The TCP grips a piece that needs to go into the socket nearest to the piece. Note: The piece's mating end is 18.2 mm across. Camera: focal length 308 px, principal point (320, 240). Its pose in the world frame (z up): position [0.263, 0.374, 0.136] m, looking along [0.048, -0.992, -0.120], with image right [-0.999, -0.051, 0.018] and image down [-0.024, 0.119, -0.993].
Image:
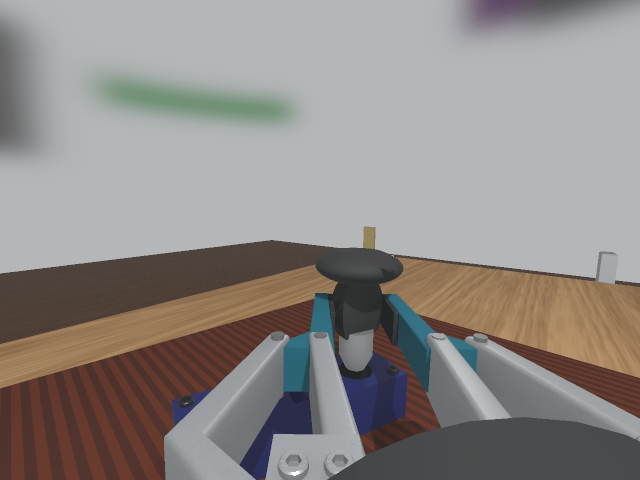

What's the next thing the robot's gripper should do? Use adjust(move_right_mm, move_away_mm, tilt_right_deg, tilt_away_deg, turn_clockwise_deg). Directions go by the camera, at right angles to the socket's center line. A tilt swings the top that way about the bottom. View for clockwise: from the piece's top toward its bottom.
adjust(0.2, 0.0, 0, 0, 0)

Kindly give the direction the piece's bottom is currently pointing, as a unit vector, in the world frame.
[0.00, 0.01, -1.00]

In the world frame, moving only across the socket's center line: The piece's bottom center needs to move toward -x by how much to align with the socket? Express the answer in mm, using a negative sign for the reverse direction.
0.2

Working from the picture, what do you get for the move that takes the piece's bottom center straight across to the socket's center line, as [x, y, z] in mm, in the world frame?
[-0.2, 0.0, 0.0]

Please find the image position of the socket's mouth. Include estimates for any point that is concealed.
(355, 369)

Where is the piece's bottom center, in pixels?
(355, 366)

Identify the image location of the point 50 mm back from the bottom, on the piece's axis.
(358, 276)

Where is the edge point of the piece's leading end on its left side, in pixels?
(345, 365)

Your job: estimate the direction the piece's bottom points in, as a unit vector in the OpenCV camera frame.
[-0.02, 0.99, 0.11]

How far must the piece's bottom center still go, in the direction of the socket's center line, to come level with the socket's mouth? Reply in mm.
2.1 mm

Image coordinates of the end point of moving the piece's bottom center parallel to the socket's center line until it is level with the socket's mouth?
(354, 369)

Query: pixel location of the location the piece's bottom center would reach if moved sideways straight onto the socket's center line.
(355, 366)

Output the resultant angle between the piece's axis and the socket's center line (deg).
0.4°
